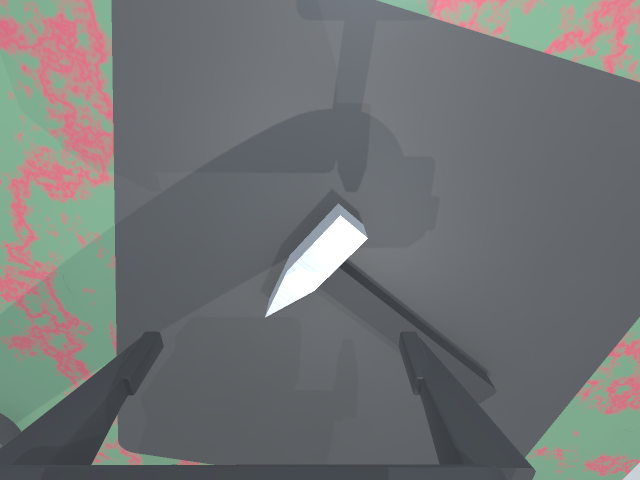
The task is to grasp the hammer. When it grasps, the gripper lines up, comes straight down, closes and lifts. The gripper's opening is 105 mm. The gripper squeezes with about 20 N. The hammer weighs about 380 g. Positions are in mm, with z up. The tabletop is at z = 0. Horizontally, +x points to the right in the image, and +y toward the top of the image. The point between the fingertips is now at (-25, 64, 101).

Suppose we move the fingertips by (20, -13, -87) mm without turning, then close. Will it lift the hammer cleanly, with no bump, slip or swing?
Yes.
